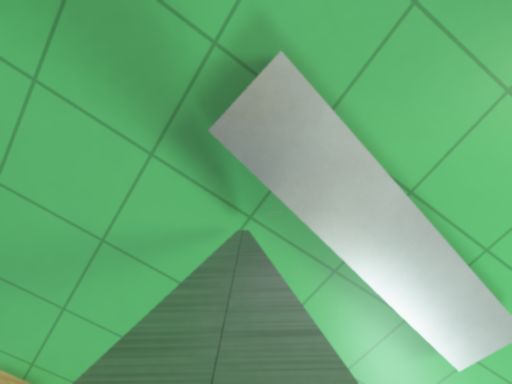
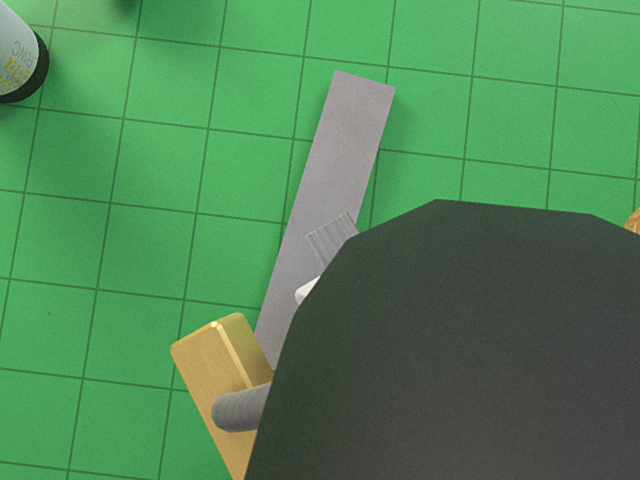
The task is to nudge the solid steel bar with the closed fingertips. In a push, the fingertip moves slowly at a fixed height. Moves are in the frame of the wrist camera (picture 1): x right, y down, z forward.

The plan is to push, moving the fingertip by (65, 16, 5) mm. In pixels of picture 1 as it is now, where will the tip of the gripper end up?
(371, 262)

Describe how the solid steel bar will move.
It slides along with almost no turn.
